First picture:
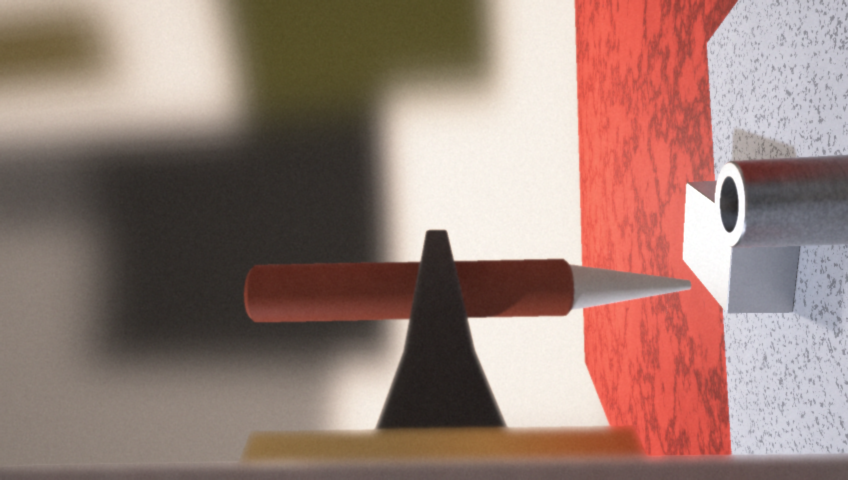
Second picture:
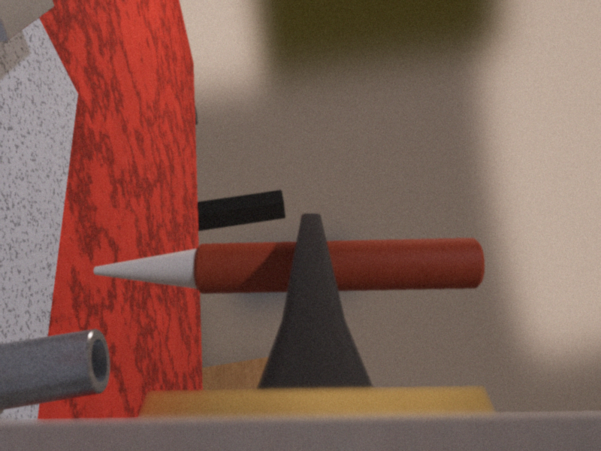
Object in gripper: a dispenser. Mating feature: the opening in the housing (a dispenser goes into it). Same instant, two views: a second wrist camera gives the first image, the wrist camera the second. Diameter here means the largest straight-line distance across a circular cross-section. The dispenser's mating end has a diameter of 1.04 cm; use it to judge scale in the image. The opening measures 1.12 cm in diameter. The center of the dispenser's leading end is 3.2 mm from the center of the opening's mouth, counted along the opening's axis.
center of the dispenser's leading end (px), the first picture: [689, 284]
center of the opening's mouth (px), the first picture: [728, 204]
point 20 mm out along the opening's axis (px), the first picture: [619, 209]
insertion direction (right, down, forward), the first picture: [0.98, -0.03, -0.17]
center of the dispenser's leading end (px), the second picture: [95, 270]
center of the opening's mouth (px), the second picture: [99, 360]
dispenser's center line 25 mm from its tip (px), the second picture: [192, 268]
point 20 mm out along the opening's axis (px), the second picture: [176, 348]
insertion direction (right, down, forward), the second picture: [-0.99, 0.15, -0.07]
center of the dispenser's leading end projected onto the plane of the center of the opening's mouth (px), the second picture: [82, 272]
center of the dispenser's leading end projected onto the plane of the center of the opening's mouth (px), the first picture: [704, 284]

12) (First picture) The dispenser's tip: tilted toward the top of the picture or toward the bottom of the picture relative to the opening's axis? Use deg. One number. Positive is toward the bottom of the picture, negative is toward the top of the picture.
0

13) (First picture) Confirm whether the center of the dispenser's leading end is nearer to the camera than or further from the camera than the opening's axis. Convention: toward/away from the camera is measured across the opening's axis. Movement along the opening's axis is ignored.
further

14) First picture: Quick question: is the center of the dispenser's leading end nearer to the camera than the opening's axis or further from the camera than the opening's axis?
further

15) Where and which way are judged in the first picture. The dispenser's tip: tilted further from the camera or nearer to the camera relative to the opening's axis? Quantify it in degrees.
further, 9°

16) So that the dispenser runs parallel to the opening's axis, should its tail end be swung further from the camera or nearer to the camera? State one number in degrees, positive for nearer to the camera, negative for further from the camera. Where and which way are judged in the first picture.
-9

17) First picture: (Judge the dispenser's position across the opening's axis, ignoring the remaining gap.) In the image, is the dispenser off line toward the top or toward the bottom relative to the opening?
Toward the bottom

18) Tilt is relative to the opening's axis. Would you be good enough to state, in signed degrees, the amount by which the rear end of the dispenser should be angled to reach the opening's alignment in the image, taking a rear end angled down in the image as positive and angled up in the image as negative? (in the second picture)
-8°

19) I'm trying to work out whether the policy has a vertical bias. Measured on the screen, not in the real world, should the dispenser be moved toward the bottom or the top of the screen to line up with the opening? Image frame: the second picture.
Bottom

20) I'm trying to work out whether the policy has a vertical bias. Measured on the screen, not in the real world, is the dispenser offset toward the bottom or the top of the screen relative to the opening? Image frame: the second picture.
Top

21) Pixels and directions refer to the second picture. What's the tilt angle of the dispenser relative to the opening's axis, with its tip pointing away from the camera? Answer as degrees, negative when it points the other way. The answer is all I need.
4

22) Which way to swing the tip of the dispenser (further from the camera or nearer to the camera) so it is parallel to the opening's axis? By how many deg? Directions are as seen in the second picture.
nearer, 4°
